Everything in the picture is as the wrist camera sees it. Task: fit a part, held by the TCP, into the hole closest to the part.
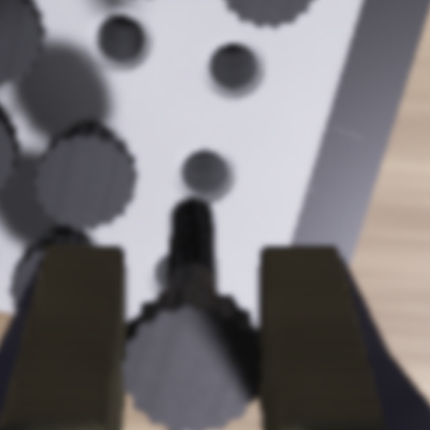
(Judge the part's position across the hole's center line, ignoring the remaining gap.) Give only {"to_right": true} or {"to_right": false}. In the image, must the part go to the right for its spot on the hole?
{"to_right": true}
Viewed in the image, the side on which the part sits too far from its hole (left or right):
Left
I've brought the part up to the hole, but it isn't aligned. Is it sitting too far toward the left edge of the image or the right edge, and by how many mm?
The left edge, 2 mm
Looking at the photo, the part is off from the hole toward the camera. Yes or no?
Yes
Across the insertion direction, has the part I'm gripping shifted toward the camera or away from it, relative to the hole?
It has shifted toward the camera.
